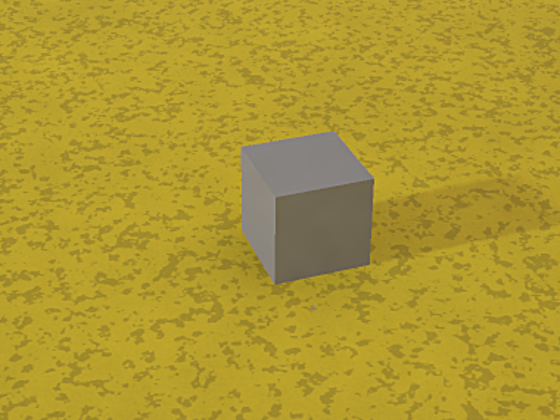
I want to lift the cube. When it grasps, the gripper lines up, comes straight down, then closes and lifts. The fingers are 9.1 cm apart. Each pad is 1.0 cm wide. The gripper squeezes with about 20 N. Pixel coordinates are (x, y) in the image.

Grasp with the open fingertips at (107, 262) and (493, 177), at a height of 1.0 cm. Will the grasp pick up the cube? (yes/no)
yes
